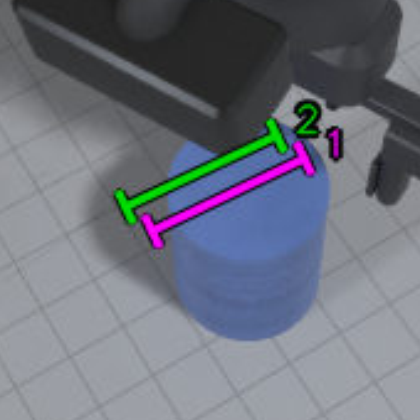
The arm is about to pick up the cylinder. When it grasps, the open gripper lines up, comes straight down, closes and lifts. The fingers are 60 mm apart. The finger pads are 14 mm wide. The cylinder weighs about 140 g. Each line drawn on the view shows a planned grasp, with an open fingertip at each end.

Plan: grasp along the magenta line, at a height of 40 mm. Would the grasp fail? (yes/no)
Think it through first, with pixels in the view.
Open fingertips: [152, 231] and [304, 158]
Way in: clear.
The fingers overlap it by 29 mm from their tips.
Width at the pads: 50 mm
Once gripped, the pads press on it about 15° from head-on.
Weight: about 140 g
Center of mass: [248, 232], 14 mm horizontally from the middle of where it's gripped
The pads can hold that.
Answer: no
